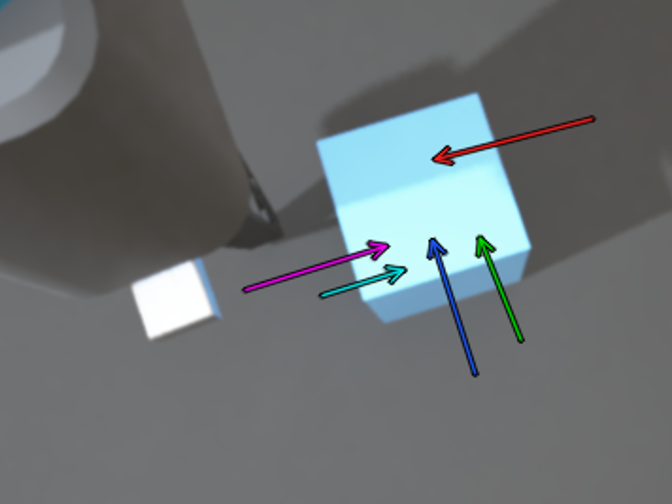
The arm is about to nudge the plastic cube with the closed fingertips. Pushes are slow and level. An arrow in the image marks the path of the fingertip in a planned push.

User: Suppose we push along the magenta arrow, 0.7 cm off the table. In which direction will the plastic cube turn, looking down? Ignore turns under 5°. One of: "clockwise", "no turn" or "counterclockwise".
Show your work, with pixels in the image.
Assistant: The push goes from [245, 290] to [386, 246].
In the image, it goes mostly right.
The center of mass is at [427, 217]. Projected to the push's height, it's at [430, 231].
The push's line passes through the center of mass.
Pushing right, through the center of mass, slides it with almost no turn.
Answer: no turn
